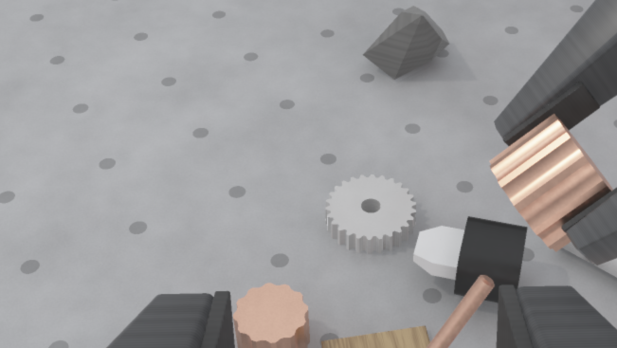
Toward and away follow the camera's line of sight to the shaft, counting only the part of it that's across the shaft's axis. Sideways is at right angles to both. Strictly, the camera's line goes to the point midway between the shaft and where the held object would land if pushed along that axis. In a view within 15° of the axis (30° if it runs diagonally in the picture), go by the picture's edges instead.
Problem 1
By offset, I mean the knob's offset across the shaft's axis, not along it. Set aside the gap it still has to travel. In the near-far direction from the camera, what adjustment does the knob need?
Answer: Move it farther from the camera.
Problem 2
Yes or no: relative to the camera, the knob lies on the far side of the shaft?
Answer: No
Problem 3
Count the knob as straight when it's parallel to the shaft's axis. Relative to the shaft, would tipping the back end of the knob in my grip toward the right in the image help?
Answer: No
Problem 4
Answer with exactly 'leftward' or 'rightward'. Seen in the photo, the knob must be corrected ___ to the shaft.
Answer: rightward
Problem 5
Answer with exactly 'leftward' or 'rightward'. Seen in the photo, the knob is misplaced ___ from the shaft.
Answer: leftward
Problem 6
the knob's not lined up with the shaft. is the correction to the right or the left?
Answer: to the right
